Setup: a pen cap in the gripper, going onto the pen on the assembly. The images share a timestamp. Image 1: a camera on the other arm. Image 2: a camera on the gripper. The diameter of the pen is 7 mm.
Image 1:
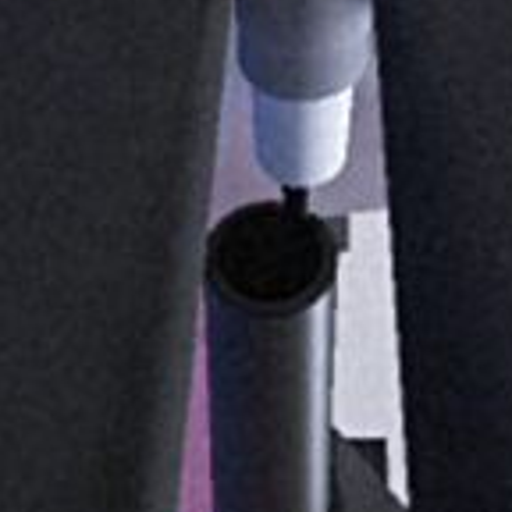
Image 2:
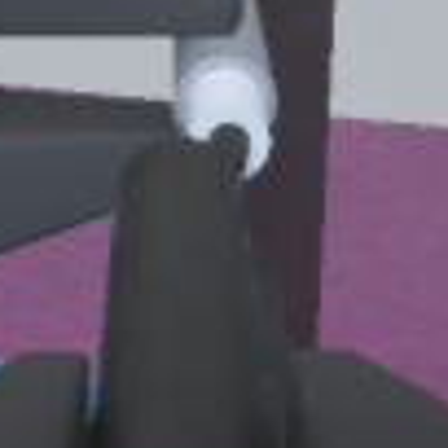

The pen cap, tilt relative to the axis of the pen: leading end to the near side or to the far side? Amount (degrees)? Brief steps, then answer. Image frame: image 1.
Leading end at (270, 253)
30 mm back along its center line: (270, 499)
If it were straight, that would be at (270, 499)
The difference has a component of 0.0 px to the far side
At about 12.96 px/mm, that's 0.0 / 12.96 = 0.0 mm
Its rear end leans asin(0.0 / 30) = 0° that way
So: 0°

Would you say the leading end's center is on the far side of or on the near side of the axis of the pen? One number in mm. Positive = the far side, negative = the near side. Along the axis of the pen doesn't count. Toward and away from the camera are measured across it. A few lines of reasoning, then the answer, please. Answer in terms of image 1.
Image 1: leading end at (270, 253), pen at (298, 206)
Image 2: leading end at (180, 194), pen at (231, 169)
Let g be the gap along the axis, d the offset away from image 1's camera, and s the offset to the right in image 1
s ≈ -2.0 mm
In image 1 it looks 3.0 mm out along the axis: 0.64 g - 0.77 d - 0.01 s = 3.0
In image 2 it looks -4.0 mm across the axis (right is positive): 0.99 d + 0.12 s = -4.0
Solving: g = 0.1 mm, d = -3.8 mm
So: -3.8

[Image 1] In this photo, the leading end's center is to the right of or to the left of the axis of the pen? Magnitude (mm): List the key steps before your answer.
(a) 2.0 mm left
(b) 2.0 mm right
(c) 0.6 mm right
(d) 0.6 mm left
Leading end at (270, 253), pen at (298, 206)
Gap along the axis ≈ 0.1 mm
Pushed straight on, it lands at (270, 251)
Its miss has a component of 27.6 px left
Scale that way ≈ 14.08 px/mm
Offset = 27.6 / 14.08 = 2.0 mm
So: a
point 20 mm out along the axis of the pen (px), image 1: (295, 378)
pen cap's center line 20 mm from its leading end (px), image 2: (181, 319)
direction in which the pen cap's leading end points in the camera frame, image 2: [0.02, -0.38, 0.93]
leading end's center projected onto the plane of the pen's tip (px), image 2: (180, 194)

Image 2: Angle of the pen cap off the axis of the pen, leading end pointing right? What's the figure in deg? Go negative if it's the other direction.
0

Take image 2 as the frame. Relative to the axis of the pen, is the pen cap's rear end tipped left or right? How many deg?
0°
